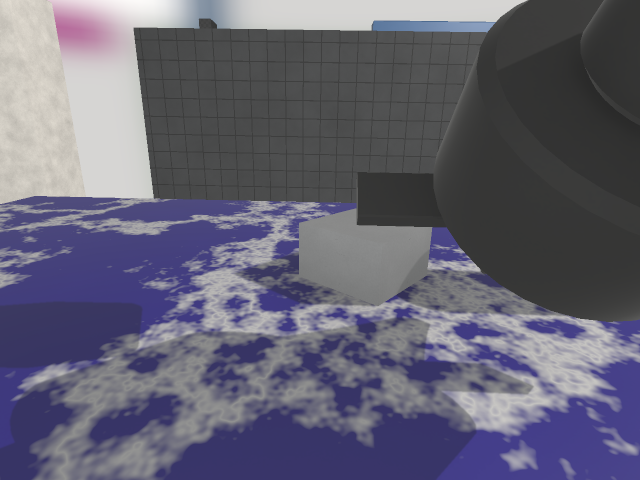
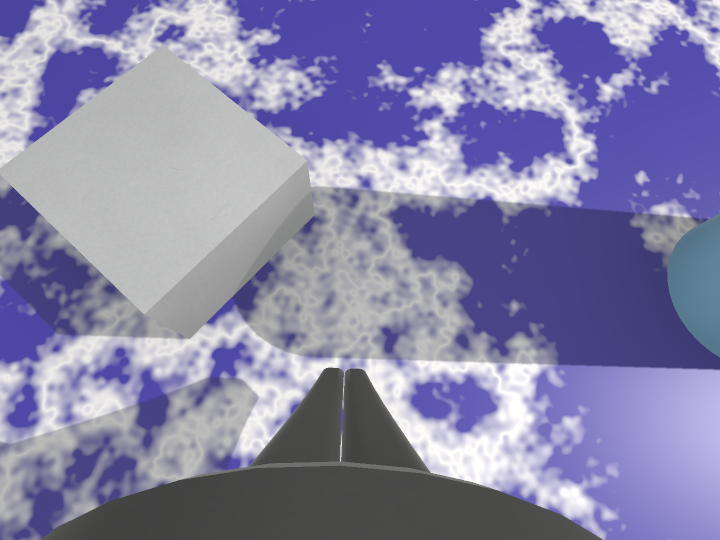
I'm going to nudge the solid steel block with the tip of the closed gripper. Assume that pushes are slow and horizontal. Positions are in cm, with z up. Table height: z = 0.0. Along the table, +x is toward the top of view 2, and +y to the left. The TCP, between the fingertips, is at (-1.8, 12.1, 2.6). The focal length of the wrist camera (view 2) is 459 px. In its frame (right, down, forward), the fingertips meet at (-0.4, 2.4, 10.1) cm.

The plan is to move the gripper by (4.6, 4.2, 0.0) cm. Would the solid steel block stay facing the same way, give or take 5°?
Yes.

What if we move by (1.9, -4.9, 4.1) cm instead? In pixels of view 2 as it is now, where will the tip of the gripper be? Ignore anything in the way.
(671, 229)
